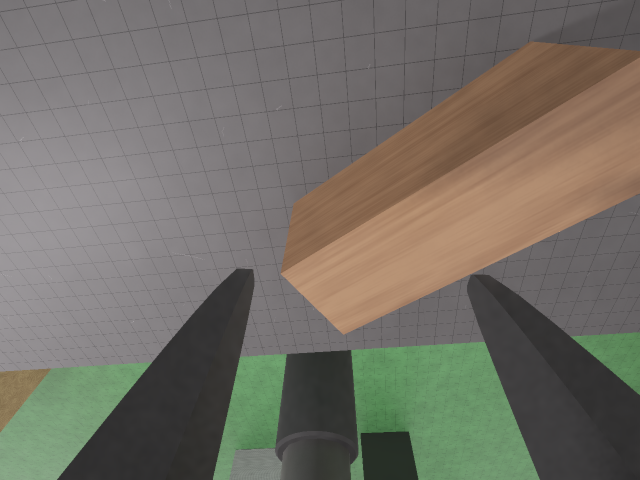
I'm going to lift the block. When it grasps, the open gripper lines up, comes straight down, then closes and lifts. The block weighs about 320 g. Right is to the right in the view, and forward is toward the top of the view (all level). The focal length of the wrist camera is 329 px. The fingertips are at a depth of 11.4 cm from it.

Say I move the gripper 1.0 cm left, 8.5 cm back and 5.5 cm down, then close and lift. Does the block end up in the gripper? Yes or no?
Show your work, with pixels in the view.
Open fingertips: (269, 324) and (387, 327)
Their height above the table: 4.5 cm
Way in: clear.
Between the pads: nothing. They close 1.9 cm to the side of it.
Answer: No

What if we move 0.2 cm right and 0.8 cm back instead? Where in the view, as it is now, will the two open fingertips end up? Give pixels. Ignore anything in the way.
(262, 292) and (469, 297)

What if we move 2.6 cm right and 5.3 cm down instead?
(328, 205) and (484, 209)

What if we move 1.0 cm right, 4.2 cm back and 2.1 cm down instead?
(292, 317) and (450, 321)

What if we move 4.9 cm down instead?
(273, 208) and (431, 212)

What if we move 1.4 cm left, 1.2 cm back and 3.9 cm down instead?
(241, 241) and (401, 245)

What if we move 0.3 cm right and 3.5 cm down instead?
(276, 223) and (447, 227)

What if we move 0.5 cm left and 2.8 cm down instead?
(255, 232) and (433, 236)

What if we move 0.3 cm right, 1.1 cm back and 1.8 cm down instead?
(272, 268) and (453, 273)
